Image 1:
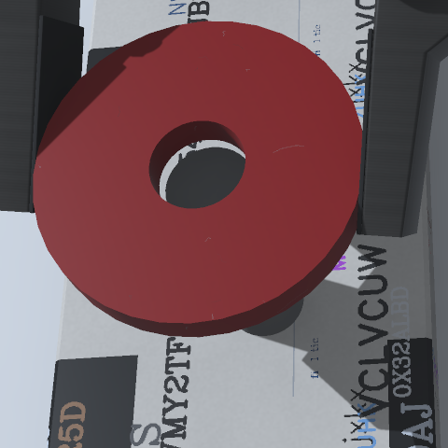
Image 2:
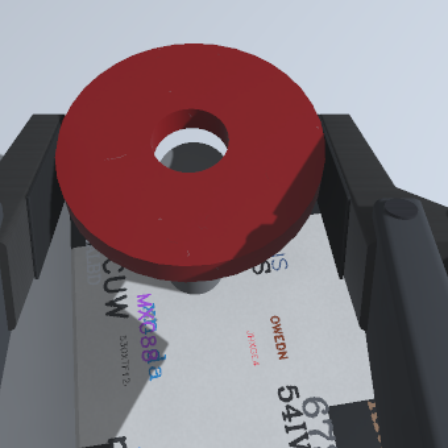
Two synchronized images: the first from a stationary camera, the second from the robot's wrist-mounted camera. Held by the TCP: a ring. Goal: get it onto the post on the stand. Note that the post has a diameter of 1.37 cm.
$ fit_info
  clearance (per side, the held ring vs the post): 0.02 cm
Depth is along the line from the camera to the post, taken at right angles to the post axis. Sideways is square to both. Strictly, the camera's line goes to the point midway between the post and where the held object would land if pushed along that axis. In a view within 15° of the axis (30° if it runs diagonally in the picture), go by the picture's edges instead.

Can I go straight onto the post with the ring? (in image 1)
No. Swing the ring's tail end 3° further from the camera, pivoting on its lower end. Move the ring 1.1 mm further from the camera. Then guide it straight on.
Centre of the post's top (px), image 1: (209, 186)
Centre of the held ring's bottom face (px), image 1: (206, 182)
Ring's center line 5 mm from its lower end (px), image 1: (198, 167)
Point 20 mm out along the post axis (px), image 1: (175, 117)
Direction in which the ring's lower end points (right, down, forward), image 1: [0.11, 0.43, 0.90]
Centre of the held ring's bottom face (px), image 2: (191, 158)
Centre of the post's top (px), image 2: (193, 172)
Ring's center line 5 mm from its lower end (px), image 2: (190, 142)
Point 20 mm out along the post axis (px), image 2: (192, 110)
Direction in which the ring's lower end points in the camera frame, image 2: [0.03, 0.68, 0.73]
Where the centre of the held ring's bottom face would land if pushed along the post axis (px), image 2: (191, 168)
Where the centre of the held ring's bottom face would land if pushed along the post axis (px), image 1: (211, 192)
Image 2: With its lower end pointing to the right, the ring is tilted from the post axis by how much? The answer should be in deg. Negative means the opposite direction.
1
